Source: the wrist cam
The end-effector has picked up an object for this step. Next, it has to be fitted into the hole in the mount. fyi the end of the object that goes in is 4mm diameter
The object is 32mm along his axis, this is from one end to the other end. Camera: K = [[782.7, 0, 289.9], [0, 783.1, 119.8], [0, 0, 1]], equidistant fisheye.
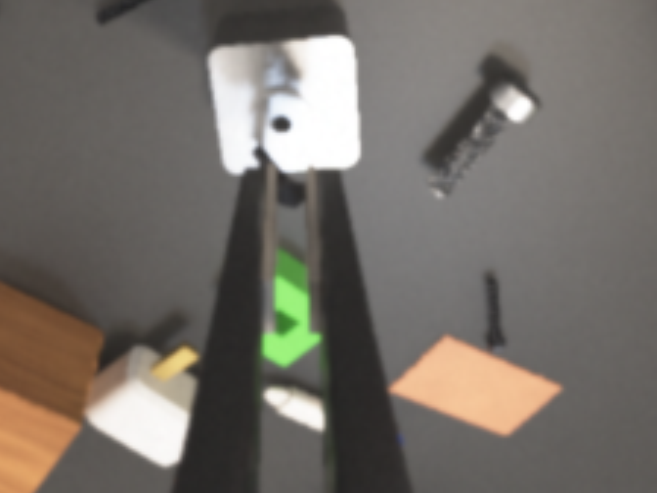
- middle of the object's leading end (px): (258,152)
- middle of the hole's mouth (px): (281,125)
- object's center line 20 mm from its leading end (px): (278,176)
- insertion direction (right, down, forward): [0.00, -0.49, 0.87]
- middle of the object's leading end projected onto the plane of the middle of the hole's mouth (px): (258,150)
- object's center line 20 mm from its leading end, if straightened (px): (255,197)
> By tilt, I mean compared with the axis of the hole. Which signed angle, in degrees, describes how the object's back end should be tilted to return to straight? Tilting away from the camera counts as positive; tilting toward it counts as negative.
+15°
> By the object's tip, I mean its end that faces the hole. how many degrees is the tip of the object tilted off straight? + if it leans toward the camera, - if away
-15°
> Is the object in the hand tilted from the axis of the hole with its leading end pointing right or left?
left
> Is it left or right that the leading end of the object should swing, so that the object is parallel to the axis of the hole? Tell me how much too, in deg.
right, 15 deg
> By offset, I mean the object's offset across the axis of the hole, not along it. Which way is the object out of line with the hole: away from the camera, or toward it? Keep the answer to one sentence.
It is out of line away from the camera.
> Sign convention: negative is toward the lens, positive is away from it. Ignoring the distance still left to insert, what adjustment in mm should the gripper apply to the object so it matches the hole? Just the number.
-7.7
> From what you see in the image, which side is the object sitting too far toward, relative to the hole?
The left
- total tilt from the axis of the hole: 21 deg
